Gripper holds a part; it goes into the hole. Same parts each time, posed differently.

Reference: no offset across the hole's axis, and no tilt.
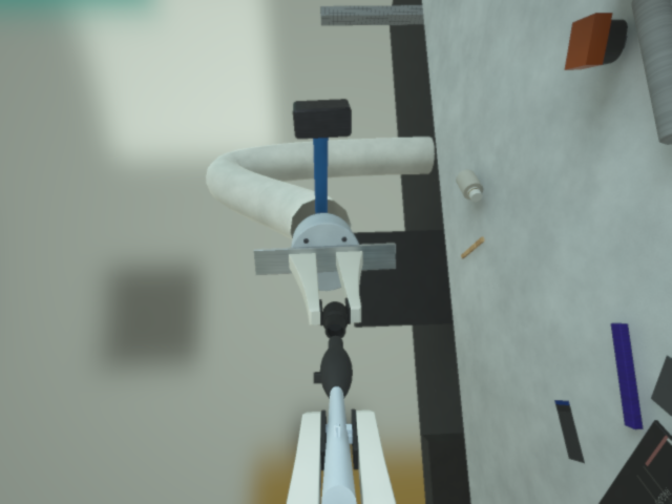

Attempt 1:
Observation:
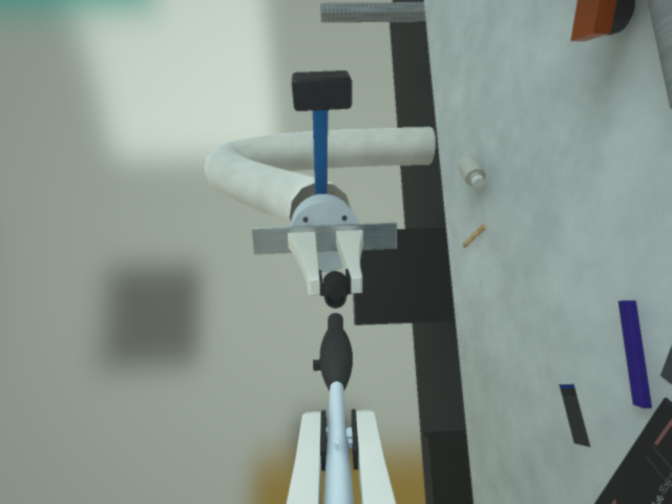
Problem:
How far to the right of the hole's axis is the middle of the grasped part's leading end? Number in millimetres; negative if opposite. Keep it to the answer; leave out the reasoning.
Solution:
-0.3
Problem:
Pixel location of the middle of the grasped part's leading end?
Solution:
(335, 318)
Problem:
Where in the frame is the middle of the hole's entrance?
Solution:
(335, 298)
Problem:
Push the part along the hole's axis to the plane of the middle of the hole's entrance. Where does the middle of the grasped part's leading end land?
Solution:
(335, 308)
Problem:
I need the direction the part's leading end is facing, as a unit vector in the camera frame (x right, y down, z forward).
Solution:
[-0.02, -0.50, 0.86]

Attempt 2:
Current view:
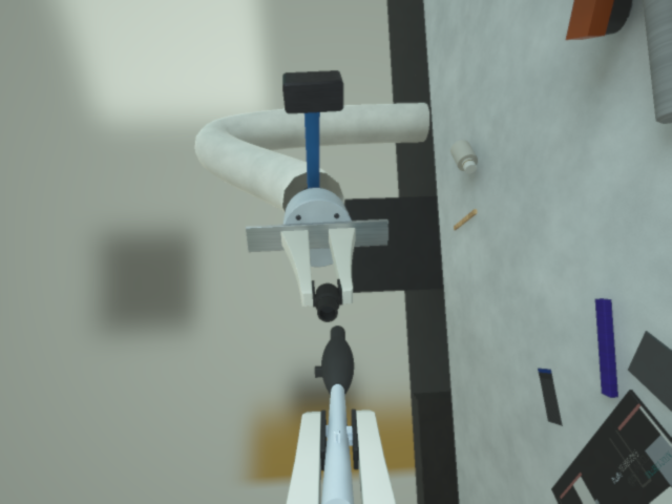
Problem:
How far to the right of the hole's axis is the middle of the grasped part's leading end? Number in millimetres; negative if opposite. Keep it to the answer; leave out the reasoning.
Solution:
5.0
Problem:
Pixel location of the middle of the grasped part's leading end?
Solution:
(337, 331)
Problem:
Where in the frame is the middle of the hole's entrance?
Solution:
(327, 313)
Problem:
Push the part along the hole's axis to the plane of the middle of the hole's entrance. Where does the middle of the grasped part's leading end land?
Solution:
(336, 312)
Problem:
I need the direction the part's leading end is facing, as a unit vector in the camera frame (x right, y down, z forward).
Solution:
[0.00, -0.37, 0.93]

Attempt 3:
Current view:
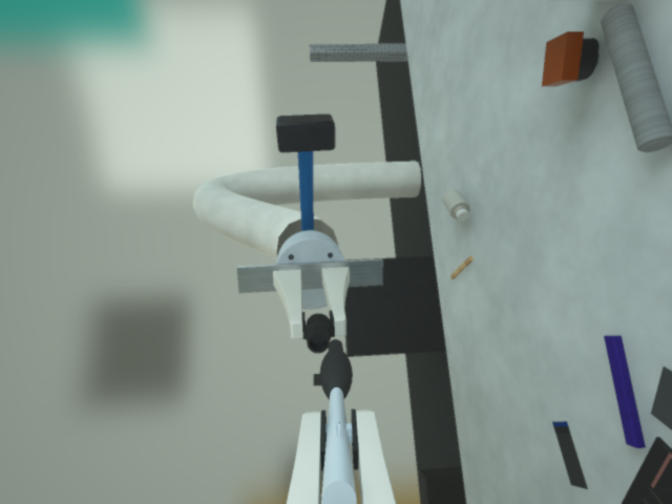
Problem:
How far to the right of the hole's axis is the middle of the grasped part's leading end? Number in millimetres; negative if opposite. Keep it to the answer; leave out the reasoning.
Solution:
8.8
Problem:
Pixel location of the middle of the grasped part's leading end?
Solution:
(335, 345)
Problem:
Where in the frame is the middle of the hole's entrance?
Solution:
(318, 343)
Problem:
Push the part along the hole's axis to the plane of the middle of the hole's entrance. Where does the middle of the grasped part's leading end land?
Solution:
(335, 345)
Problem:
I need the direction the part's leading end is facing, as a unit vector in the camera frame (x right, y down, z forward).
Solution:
[-0.02, -0.22, 0.97]

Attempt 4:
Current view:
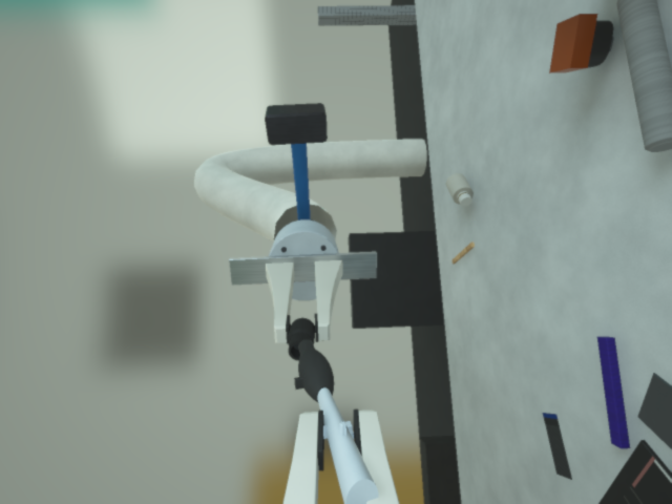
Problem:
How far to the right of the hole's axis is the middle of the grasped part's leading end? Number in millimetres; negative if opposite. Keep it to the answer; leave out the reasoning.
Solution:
2.8
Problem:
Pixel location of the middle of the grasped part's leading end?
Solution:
(305, 345)
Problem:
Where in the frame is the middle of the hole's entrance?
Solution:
(299, 351)
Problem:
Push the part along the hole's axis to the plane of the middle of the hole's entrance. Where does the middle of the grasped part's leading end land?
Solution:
(305, 344)
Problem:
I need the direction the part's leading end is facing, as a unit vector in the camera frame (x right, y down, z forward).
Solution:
[-0.27, -0.23, 0.94]

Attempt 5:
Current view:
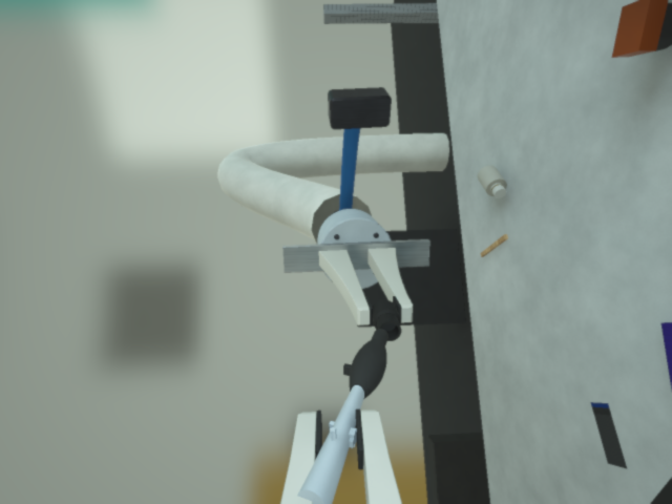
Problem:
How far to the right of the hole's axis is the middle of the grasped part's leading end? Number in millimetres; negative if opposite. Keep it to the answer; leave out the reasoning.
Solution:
-4.7
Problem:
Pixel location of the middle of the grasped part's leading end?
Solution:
(381, 334)
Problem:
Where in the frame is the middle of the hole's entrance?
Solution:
(390, 331)
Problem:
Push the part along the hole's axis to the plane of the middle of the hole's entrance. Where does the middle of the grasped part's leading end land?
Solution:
(380, 332)
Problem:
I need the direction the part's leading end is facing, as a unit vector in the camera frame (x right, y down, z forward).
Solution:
[0.33, -0.35, 0.88]

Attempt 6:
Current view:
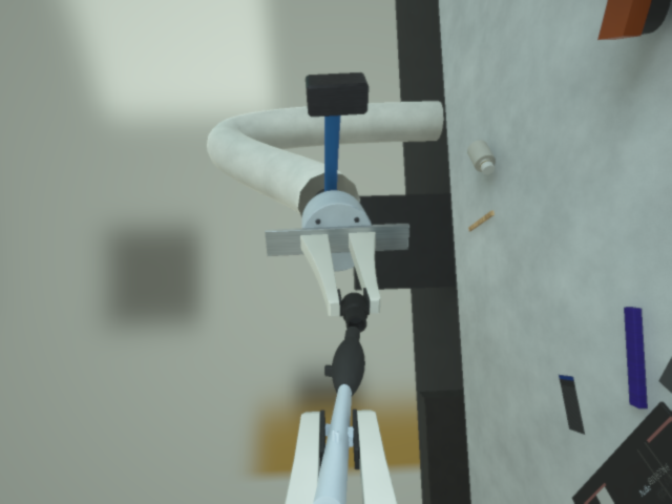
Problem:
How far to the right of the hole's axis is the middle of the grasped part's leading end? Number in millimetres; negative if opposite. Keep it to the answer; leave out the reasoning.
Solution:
-2.2
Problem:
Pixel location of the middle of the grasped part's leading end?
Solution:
(352, 332)
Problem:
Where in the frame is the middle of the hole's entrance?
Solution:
(356, 324)
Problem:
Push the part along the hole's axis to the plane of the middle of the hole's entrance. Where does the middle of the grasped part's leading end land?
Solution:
(351, 319)
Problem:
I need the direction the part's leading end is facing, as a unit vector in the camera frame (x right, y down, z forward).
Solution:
[0.12, -0.36, 0.93]

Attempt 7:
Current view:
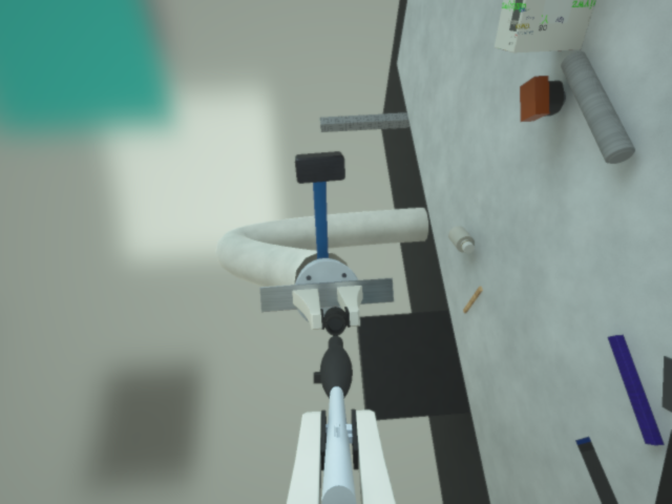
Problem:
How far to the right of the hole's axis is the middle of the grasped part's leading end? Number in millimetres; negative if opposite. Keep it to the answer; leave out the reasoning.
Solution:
0.1
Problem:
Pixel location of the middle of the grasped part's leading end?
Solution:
(335, 342)
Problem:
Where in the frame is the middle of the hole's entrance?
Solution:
(335, 326)
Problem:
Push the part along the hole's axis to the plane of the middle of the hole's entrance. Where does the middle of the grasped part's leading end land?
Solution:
(335, 330)
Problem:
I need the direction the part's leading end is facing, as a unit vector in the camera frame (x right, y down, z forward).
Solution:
[-0.02, -0.26, 0.97]
